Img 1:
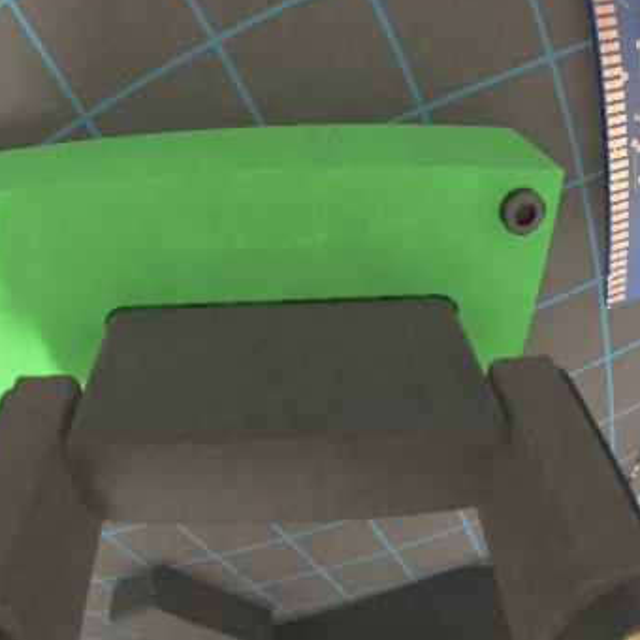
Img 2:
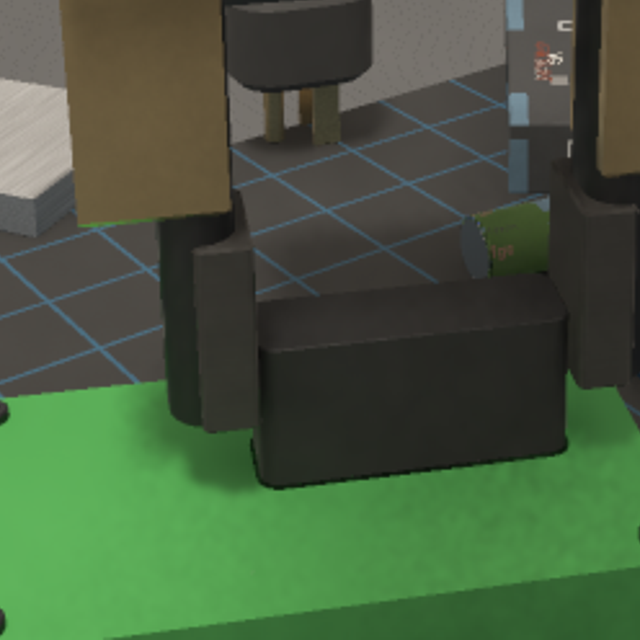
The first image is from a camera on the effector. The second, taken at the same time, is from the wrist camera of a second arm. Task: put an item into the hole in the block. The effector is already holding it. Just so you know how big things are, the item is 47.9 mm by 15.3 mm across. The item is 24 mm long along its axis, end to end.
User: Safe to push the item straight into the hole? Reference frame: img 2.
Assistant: Yes. It's lined up and straight, so push it straight in.
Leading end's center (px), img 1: (283, 349)
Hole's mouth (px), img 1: (282, 349)
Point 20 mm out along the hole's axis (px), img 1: (287, 460)
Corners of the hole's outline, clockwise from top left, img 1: (99, 306), (462, 292), (445, 383), (124, 395)
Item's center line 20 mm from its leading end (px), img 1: (287, 461)
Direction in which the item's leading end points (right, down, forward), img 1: [-0.02, -0.56, 0.83]
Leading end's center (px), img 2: (409, 441)
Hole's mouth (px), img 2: (409, 442)
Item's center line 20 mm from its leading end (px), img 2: (408, 330)
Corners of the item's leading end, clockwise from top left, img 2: (251, 432), (544, 398), (569, 451), (262, 488)
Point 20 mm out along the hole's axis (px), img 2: (408, 331)
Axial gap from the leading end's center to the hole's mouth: 0.1 mm
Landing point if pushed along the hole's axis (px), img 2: (409, 442)
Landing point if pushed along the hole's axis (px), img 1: (283, 348)
